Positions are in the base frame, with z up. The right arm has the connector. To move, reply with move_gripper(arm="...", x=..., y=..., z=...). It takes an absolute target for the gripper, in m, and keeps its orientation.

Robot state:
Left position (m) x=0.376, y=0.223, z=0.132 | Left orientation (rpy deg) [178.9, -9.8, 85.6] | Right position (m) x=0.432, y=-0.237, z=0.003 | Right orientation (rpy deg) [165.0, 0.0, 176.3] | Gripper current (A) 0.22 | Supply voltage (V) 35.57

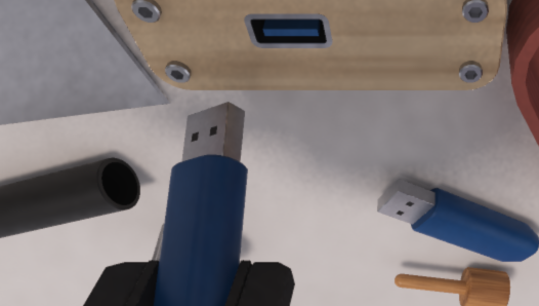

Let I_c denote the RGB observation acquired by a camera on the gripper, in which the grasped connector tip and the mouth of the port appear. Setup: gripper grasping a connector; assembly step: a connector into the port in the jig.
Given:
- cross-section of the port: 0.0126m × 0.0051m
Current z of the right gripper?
0.003
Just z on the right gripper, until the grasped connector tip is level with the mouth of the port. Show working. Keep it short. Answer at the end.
Now at x=0.432, y=-0.237, z=0.003
Move by x=0.000, y=0.000, z=-0.001
x: 0.432 + 0.000 = 0.432
y: -0.237 + 0.000 = -0.237
z: 0.003 - 0.001 = 0.002
So: move_gripper(arm="right", x=0.432, y=-0.237, z=0.002)
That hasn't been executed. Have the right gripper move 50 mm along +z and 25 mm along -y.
move_gripper(arm="right", x=0.432, y=-0.262, z=0.053)
